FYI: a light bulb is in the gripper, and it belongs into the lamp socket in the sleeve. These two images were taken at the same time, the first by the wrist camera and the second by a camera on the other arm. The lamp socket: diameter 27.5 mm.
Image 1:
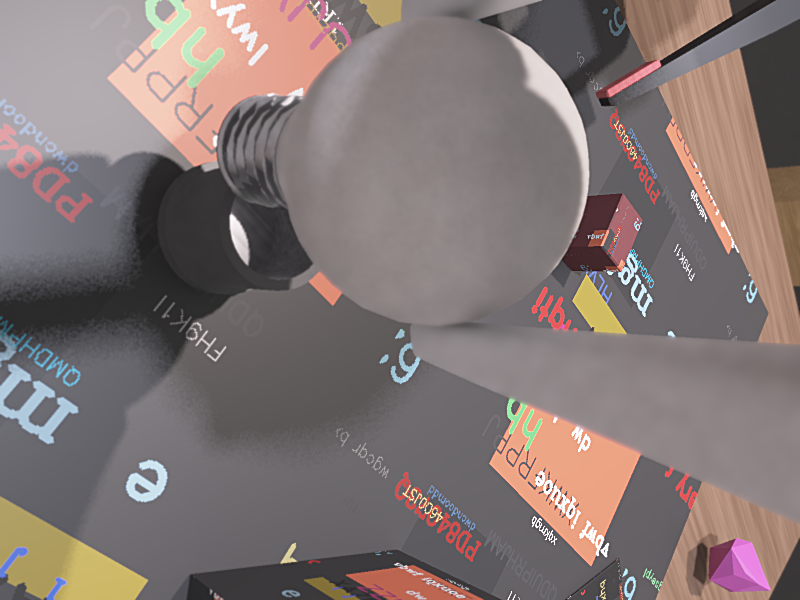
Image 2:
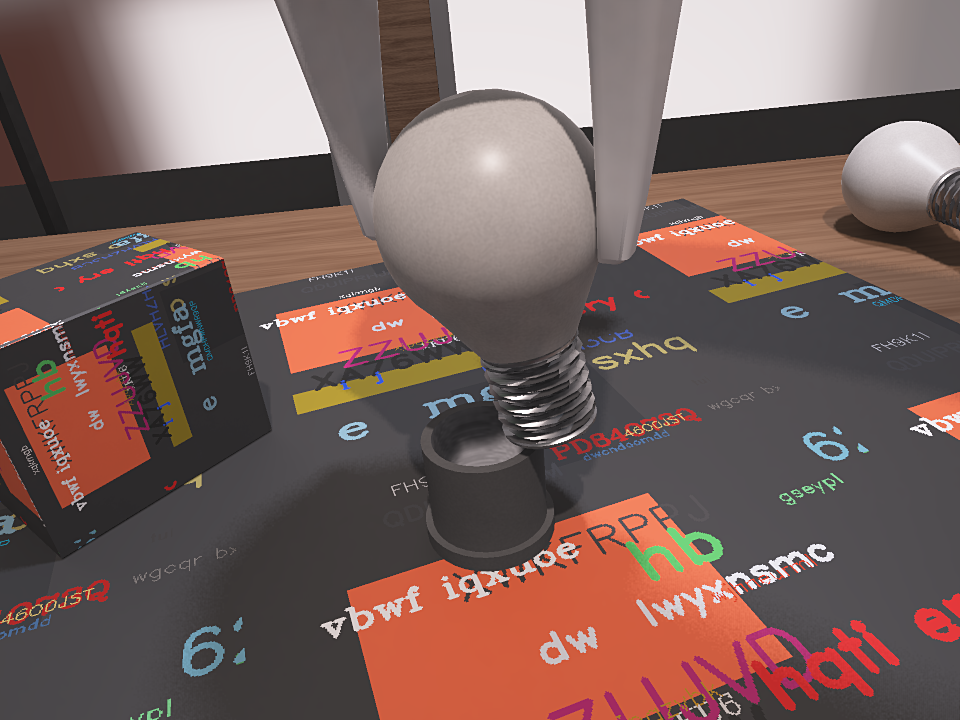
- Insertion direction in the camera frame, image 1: [-0.65, -0.04, 0.76]
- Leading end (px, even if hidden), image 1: (262, 149)
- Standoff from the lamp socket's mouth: 3.8 mm
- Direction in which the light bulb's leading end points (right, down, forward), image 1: [-0.67, -0.23, 0.70]
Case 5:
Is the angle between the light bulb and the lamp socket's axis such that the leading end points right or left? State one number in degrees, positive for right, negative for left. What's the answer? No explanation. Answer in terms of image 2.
+10.9
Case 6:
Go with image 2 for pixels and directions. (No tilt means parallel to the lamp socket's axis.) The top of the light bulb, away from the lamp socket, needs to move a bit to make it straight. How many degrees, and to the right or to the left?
10.9° to the right
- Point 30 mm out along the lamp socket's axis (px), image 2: (470, 336)
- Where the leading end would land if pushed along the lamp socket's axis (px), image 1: (254, 151)
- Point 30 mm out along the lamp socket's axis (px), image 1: (352, 219)
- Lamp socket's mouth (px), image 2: (481, 434)
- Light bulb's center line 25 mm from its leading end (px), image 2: (527, 339)
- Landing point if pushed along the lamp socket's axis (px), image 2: (551, 434)
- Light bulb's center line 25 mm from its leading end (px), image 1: (325, 159)
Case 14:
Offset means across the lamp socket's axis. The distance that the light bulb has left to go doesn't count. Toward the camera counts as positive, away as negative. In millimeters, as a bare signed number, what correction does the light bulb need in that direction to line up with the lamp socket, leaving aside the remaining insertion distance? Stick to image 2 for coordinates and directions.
-2.3
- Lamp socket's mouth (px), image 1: (280, 224)
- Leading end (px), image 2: (550, 422)
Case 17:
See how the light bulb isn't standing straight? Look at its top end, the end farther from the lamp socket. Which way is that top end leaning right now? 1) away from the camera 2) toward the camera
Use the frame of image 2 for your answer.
1
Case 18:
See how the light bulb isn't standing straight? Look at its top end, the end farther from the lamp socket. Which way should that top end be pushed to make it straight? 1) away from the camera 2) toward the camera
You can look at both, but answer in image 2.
2
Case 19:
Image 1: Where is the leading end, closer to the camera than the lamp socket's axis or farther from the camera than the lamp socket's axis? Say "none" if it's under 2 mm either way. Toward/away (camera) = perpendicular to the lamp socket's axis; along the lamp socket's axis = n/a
Closer
